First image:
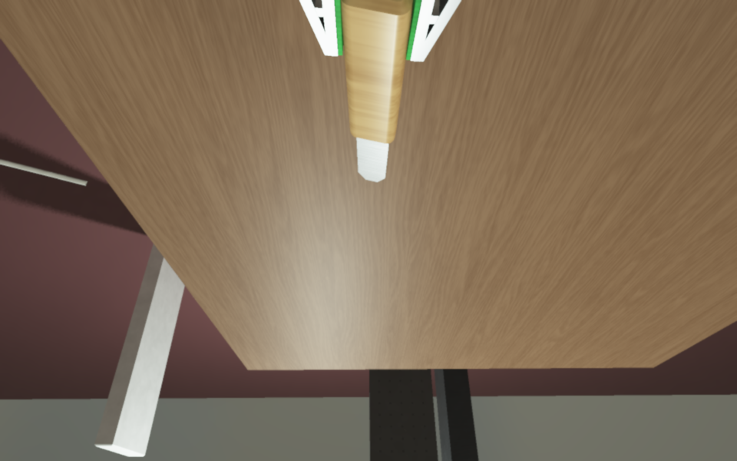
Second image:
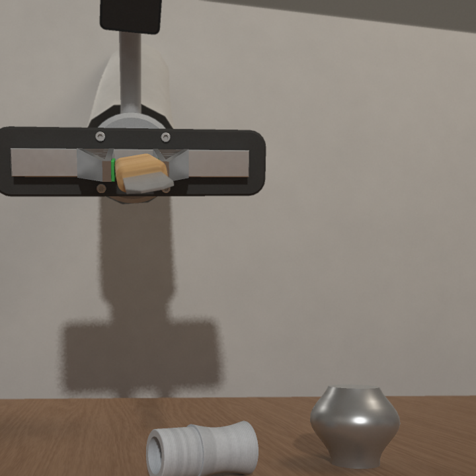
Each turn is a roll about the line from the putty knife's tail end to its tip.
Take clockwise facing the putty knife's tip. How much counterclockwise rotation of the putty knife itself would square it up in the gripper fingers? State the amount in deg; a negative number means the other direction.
-10.0

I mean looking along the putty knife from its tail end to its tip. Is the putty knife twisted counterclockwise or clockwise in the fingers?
Clockwise

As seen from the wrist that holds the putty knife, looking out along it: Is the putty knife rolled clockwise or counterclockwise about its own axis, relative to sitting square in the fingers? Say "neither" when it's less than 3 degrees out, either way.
Clockwise

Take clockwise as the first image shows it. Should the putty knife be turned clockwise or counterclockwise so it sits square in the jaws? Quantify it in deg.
Counterclockwise, 10.0 degrees
